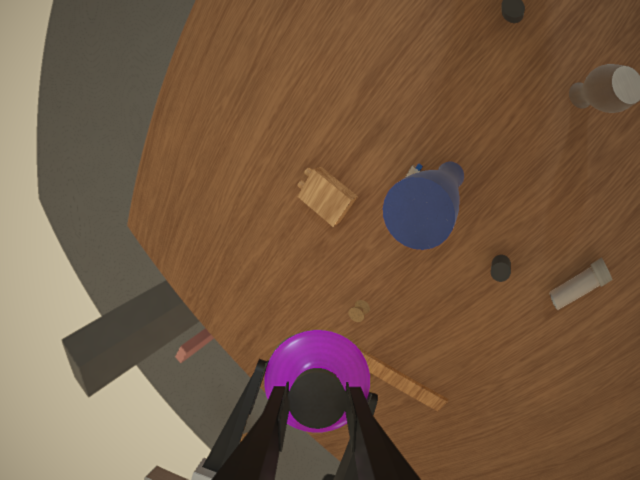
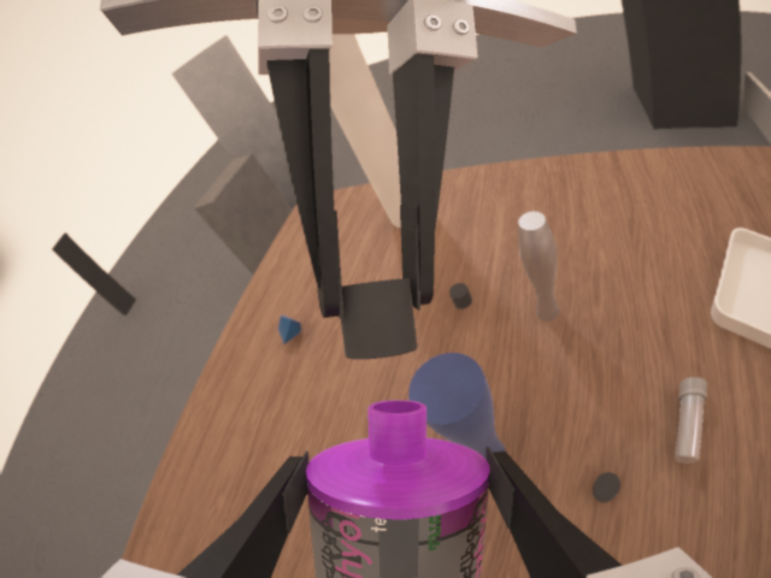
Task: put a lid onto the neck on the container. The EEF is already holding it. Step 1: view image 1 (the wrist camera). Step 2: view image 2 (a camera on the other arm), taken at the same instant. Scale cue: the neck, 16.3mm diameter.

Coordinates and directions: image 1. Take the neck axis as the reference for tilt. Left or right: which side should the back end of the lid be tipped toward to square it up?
Right
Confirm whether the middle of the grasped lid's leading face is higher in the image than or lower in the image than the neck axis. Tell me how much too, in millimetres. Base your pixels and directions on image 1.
0.4 mm higher
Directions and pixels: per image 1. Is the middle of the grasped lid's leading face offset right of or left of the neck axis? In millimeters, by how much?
4.2 mm left
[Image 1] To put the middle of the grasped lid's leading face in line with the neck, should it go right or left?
Right
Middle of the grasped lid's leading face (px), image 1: (317, 392)
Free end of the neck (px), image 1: (323, 387)
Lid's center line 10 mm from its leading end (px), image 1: (317, 396)
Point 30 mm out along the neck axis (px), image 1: (334, 399)
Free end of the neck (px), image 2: (397, 406)
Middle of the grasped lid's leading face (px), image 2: (381, 352)
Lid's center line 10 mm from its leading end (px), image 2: (377, 316)
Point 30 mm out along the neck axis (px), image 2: (396, 299)
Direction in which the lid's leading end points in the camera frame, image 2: [0.12, 0.99, -0.02]
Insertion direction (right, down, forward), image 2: [0.01, 1.00, -0.05]
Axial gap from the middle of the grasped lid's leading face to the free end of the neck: 15.5 mm
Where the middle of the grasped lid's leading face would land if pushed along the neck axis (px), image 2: (382, 407)
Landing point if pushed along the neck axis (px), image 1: (313, 386)
